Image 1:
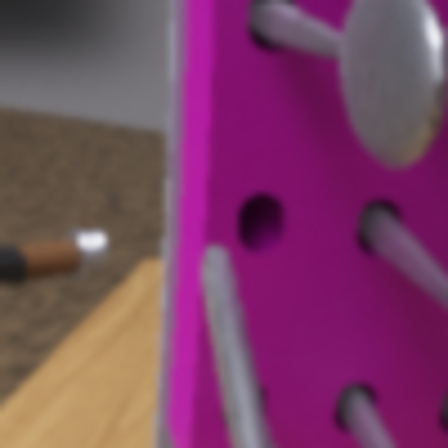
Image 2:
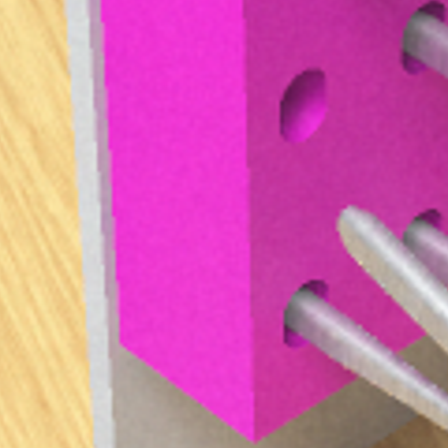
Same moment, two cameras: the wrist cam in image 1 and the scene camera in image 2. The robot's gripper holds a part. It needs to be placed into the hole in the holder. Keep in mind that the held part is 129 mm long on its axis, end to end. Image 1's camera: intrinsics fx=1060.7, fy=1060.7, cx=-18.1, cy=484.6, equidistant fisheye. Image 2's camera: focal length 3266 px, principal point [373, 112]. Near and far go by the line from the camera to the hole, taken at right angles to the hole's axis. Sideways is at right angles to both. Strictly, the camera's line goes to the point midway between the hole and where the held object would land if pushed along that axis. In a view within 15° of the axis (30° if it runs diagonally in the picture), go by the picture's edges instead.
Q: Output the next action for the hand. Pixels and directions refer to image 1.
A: Tilt the part's back end 2.2 deg right and 13.5 deg up in the image, pivoting on its leading end. Shift the part 15.3 mm right. Then guide it straight in.
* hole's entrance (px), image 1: [260, 223]
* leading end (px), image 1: [213, 256]
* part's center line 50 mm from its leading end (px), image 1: [246, 422]
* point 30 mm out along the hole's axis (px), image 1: [293, 266]
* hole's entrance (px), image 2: [303, 105]
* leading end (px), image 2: [345, 217]
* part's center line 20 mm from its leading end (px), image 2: [428, 301]
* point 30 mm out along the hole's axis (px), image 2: [432, 188]
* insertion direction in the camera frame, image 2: [-0.69, -0.44, 0.57]
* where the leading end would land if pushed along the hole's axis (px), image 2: [234, 143]
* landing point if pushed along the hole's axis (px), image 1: [192, 220]
